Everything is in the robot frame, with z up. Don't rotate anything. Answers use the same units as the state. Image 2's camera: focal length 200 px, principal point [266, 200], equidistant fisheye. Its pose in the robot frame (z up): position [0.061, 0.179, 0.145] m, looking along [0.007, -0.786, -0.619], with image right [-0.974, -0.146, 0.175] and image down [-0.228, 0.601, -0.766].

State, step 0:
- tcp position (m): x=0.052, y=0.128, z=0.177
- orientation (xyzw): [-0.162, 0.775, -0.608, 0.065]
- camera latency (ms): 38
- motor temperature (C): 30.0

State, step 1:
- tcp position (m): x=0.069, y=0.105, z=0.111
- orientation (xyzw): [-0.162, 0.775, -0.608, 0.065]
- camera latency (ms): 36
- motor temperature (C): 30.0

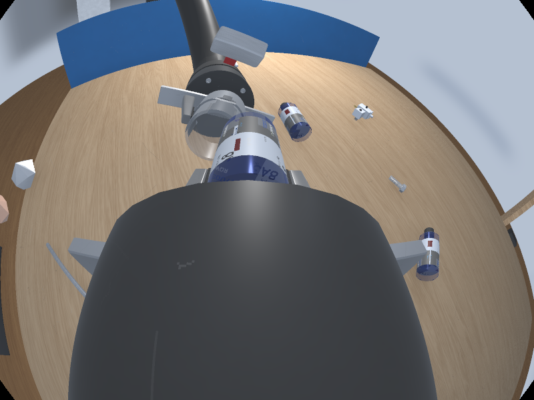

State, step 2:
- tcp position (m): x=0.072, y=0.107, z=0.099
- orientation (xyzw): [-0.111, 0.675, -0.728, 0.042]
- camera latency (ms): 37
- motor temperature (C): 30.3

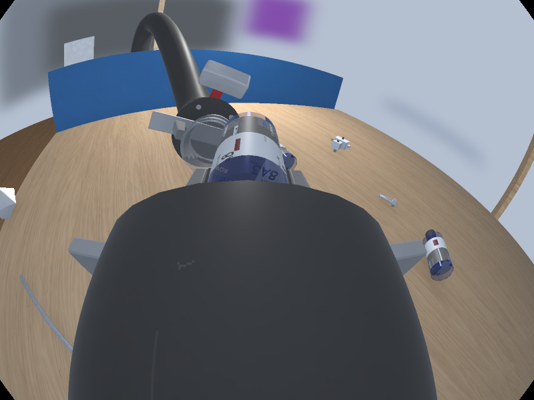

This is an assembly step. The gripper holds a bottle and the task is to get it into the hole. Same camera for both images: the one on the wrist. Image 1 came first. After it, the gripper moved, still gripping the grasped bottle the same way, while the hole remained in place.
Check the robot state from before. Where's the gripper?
x=0.072, y=0.107, z=0.099
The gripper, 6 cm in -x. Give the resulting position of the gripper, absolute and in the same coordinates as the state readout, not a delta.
x=0.012, y=0.107, z=0.099
